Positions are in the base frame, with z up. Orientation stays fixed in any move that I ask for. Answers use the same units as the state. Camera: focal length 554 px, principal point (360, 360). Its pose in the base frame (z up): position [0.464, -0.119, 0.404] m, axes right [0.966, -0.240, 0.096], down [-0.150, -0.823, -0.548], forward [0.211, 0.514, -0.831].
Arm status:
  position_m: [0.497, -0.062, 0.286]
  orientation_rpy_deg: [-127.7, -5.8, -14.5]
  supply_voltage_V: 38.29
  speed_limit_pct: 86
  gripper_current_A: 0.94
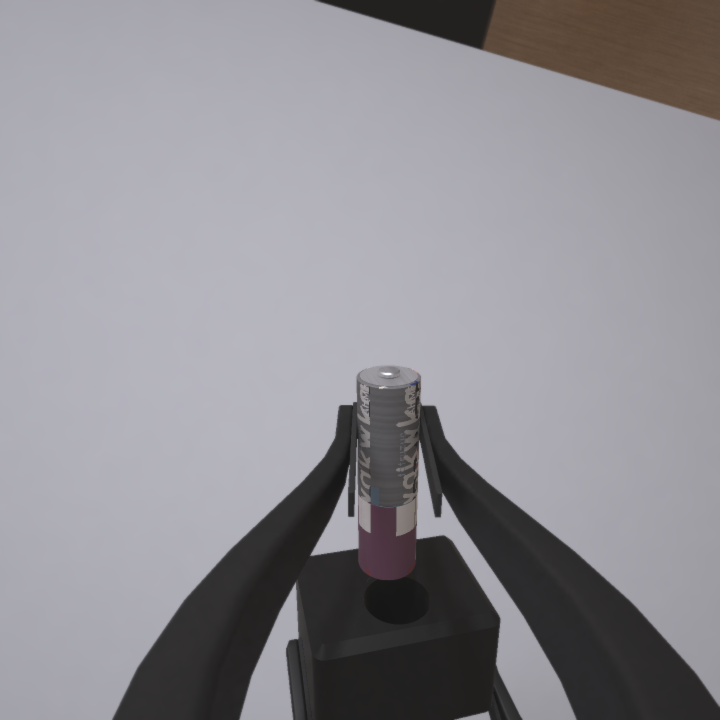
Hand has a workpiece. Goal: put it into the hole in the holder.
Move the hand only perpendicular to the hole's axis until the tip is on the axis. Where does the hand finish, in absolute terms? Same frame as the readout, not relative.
[0.499, -0.064, 0.288]
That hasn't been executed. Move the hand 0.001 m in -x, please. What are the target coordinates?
[0.496, -0.062, 0.286]
